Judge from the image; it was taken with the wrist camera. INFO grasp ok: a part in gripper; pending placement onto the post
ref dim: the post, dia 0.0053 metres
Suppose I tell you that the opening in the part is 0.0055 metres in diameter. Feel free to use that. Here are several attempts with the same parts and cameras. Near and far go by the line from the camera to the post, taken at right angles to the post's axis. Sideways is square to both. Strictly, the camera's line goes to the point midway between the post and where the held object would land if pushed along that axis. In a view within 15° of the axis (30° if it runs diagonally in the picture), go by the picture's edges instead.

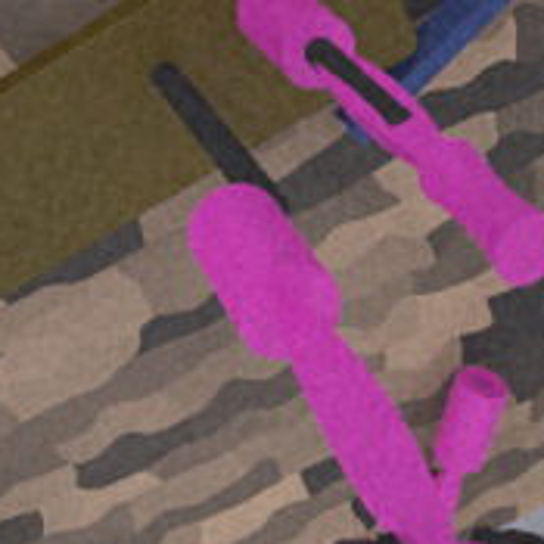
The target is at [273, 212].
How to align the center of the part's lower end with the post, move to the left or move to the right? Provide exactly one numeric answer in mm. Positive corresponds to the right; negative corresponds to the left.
+6
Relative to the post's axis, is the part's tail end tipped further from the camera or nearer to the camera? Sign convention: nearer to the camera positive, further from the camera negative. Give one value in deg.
0
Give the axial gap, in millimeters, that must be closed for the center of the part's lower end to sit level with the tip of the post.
5 mm

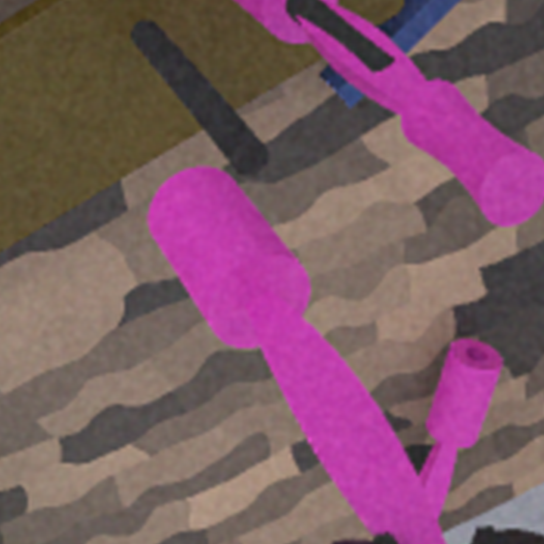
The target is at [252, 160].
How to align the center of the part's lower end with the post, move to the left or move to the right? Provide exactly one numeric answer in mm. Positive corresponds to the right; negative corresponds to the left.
+10
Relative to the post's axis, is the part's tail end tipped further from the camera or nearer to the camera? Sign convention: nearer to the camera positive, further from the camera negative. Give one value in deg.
-5
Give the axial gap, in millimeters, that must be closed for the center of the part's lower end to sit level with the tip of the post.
6 mm

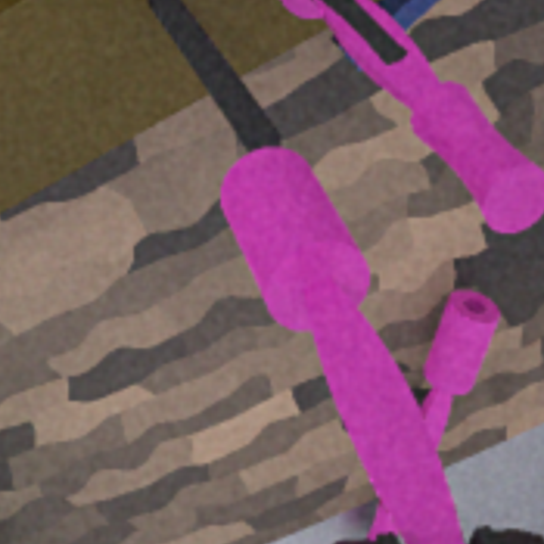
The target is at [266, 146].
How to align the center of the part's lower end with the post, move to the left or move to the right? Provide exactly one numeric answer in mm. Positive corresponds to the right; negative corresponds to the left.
+3
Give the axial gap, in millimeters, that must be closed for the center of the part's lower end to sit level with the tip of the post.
11 mm

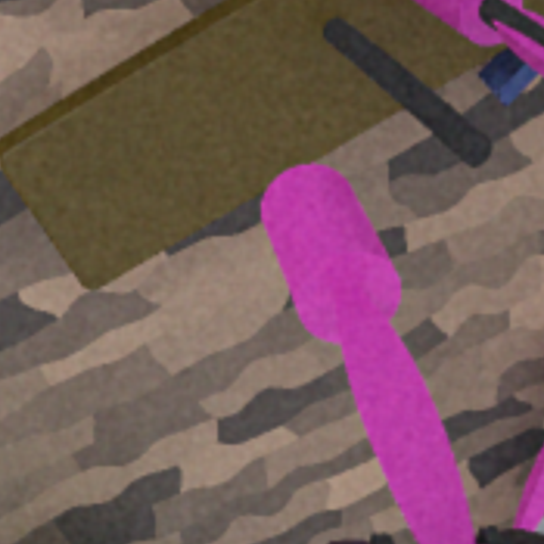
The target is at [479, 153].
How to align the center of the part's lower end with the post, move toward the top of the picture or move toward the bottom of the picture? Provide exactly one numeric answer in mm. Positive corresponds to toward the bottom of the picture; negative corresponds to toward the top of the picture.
-23
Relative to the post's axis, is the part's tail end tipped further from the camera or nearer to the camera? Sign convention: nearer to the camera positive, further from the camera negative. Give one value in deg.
+4
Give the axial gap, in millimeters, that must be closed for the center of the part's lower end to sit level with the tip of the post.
8 mm

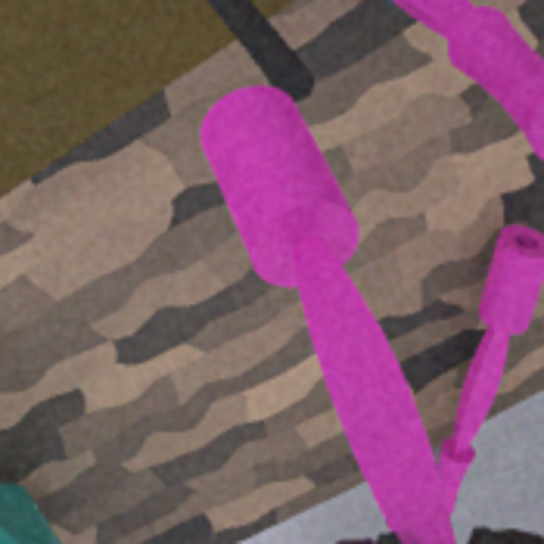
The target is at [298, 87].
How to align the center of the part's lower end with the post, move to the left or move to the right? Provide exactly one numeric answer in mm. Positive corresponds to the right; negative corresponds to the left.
+8
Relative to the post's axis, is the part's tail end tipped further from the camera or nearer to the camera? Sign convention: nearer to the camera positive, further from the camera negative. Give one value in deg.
-7
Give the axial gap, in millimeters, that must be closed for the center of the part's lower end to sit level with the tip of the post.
9 mm

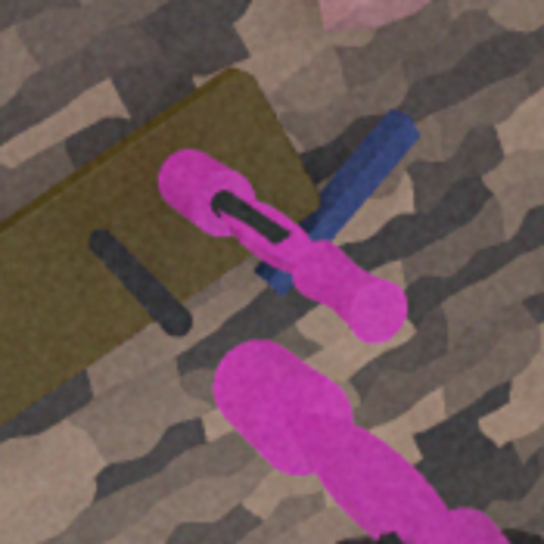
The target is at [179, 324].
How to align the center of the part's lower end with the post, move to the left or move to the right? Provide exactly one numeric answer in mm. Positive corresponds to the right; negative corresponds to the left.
-1
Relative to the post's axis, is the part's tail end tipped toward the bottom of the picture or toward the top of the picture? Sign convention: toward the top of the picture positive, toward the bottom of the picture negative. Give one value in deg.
+8
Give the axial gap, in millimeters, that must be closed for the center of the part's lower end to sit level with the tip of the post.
30 mm

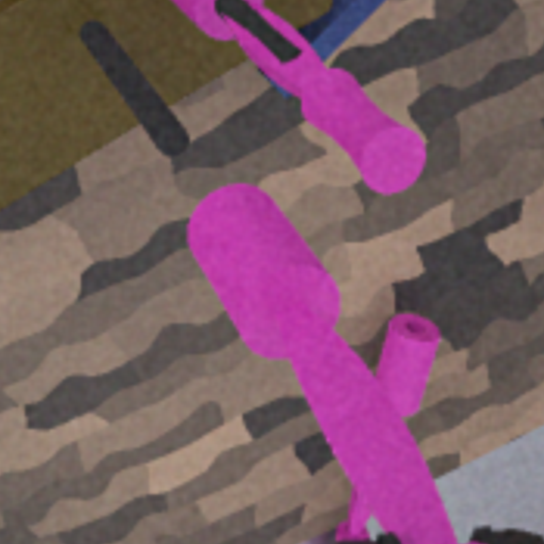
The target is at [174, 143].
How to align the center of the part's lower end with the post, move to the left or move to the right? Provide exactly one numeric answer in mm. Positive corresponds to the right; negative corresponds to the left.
0
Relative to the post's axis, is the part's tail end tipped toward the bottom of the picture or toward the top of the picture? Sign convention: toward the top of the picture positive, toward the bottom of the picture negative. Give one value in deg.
0
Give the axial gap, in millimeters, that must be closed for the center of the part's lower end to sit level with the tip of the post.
27 mm

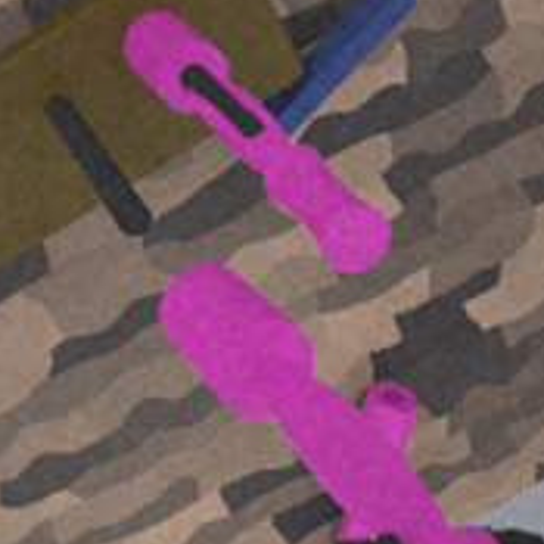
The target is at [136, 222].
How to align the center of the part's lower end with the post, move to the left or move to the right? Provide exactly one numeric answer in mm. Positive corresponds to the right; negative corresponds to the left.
-1
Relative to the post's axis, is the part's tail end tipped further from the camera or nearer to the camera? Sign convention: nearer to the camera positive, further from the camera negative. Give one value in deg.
+6
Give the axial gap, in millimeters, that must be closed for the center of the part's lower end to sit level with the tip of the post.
20 mm
